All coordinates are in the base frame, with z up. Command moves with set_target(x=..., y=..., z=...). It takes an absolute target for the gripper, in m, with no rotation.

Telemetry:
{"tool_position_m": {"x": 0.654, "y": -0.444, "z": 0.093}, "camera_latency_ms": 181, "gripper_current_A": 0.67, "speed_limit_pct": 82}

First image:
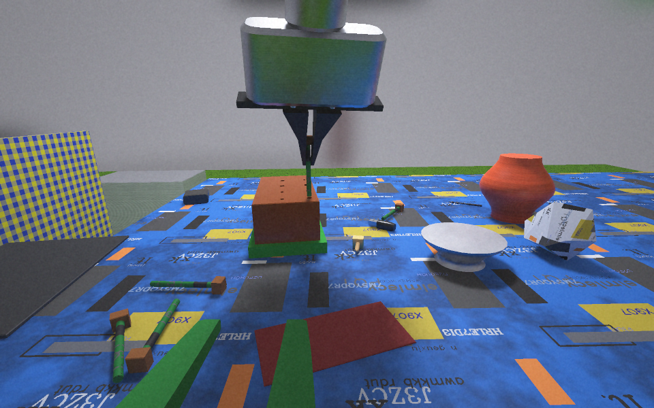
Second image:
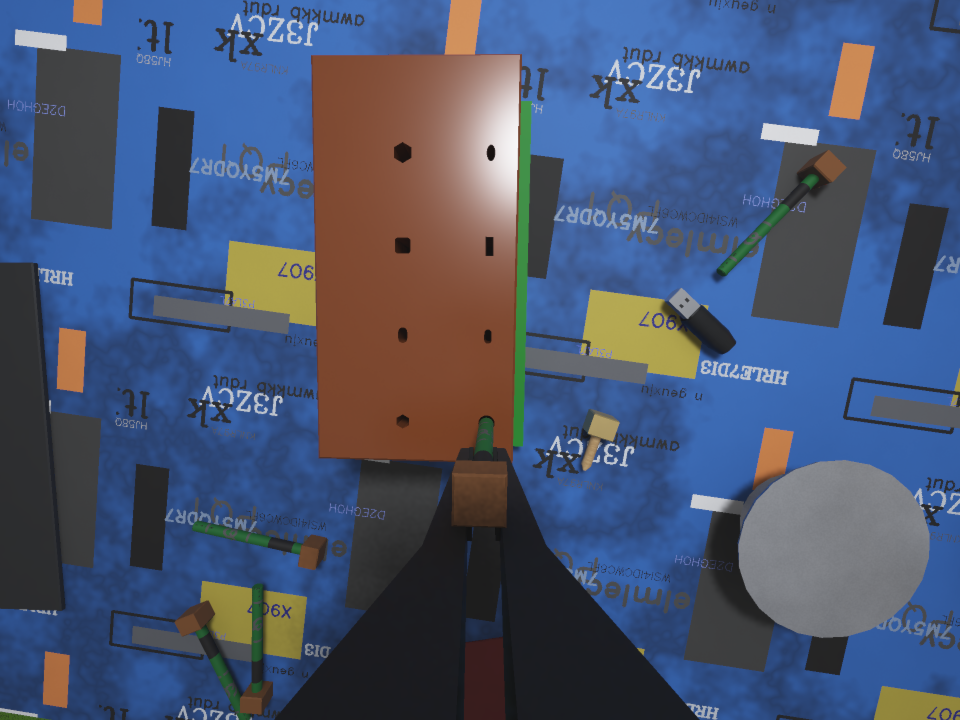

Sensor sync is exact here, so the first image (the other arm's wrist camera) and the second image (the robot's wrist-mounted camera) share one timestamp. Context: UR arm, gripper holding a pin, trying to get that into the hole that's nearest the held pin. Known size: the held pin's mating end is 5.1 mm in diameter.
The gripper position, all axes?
{"x": 0.654, "y": -0.444, "z": 0.093}
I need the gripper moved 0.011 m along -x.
set_target(x=0.643, y=-0.444, z=0.093)
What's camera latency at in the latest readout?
181 ms
